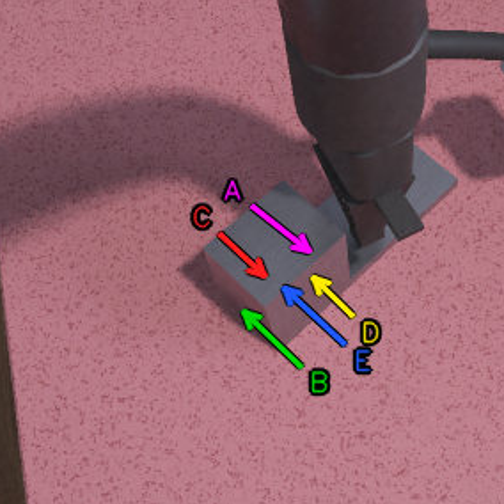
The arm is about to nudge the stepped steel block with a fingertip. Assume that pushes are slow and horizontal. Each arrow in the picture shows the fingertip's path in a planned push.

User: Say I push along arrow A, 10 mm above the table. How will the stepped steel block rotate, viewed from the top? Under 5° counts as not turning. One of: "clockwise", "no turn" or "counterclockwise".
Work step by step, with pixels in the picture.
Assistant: The push goes from (253, 206) to (308, 250).
In the picture, it goes mostly right.
The center of mass is at (299, 256). Projected to the push's height, it's at (302, 270).
The push's line passes above the center of mass.
Pushing right, above the center of mass, turns it clockwise.
Answer: clockwise
